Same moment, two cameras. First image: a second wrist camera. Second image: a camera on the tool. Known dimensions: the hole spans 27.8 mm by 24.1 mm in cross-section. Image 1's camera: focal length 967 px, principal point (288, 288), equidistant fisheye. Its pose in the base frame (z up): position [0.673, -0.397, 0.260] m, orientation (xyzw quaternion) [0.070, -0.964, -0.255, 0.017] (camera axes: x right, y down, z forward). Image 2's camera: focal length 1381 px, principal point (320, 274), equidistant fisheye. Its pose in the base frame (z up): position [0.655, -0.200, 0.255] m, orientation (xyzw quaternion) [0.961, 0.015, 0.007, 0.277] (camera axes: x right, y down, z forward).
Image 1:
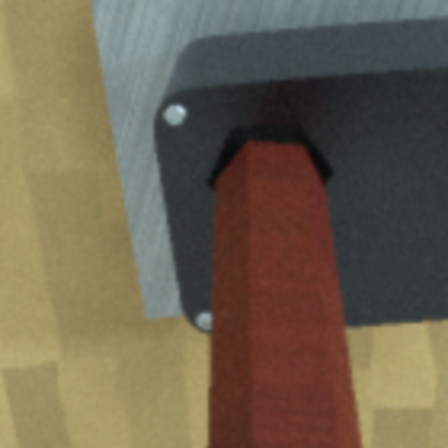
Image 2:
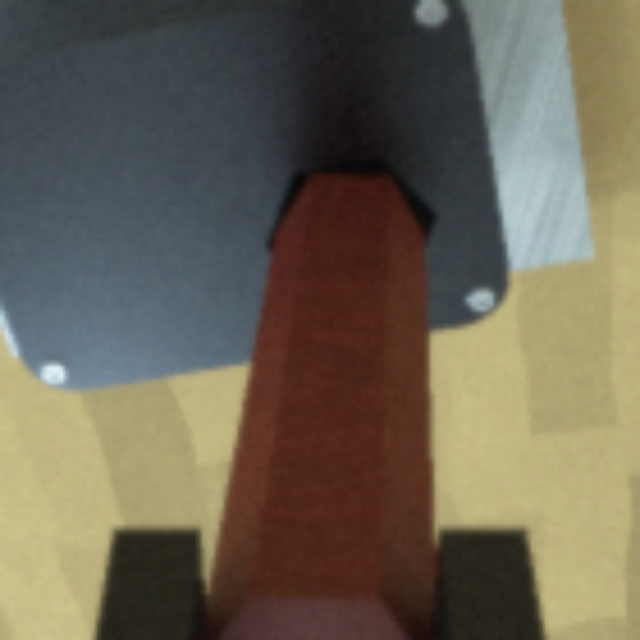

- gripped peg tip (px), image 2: (350, 235)
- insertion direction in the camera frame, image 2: [0.00, -0.53, 0.85]
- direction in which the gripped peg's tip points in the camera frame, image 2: [0.05, -0.44, 0.89]
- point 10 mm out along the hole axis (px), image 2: (353, 264)
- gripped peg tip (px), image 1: (270, 185)
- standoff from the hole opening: 3 mm
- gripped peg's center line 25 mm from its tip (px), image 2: (344, 308)
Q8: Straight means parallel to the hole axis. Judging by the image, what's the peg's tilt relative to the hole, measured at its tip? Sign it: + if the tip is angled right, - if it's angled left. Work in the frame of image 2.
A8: 3°
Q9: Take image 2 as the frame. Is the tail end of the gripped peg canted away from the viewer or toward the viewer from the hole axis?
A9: toward
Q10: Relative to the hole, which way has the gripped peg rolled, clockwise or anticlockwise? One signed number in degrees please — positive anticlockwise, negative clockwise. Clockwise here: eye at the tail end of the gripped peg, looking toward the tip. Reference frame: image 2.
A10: -12
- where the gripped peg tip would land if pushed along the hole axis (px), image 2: (349, 227)
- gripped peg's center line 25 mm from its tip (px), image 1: (274, 247)
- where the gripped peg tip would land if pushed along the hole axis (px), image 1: (270, 180)
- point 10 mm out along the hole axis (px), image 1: (269, 195)
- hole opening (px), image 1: (269, 177)
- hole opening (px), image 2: (351, 231)
